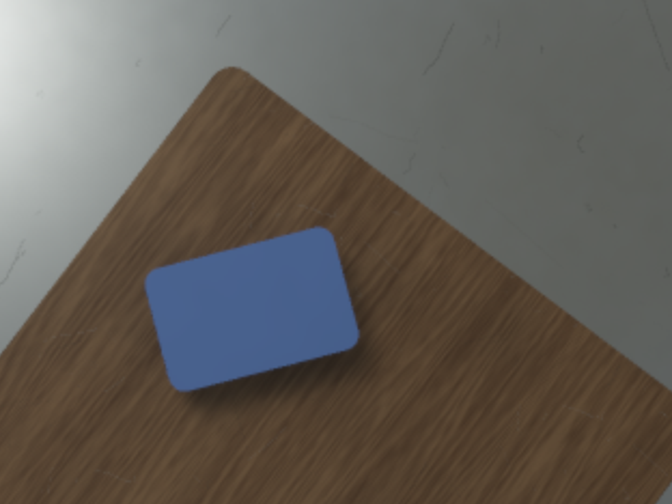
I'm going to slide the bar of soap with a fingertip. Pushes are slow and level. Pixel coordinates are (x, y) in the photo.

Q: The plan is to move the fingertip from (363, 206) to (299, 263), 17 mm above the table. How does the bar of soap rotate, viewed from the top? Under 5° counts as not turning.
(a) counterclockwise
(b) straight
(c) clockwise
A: b
